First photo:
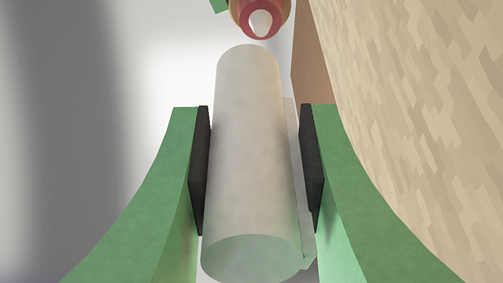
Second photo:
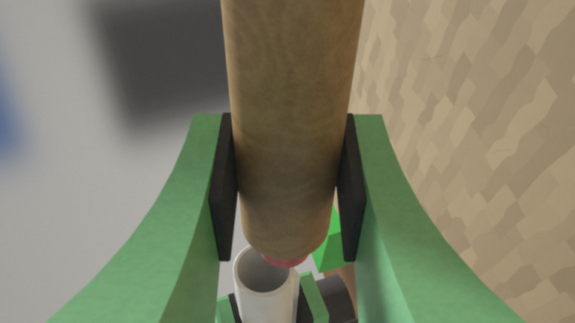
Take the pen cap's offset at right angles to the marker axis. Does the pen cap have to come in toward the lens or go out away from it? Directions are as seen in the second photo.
in

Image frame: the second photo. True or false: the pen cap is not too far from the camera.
False

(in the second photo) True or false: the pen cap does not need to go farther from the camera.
True

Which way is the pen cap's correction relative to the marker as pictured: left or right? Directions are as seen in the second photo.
Right

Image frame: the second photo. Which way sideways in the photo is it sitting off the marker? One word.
left
